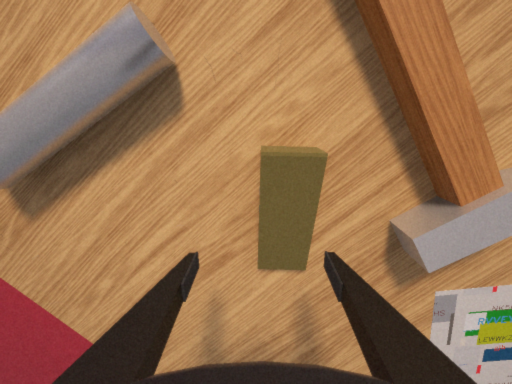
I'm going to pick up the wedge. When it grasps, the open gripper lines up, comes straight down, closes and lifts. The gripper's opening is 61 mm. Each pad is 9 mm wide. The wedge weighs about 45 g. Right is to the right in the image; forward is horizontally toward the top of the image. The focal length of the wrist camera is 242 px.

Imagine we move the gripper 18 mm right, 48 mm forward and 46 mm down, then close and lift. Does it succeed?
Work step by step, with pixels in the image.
Open fingertips: (241, 148) and (342, 147)
Their height above the table: 10 mm
Way in: clear.
The fingers overlap it by 18 mm from their tips.
Width at the pads: 35 mm
Once gripped, the pads press on it head-on.
Weight: about 45 g
Center of mass: (287, 199), 32 mm horizontally from the middle of where it's gripped
The pads can hold that.
Answer: Yes.
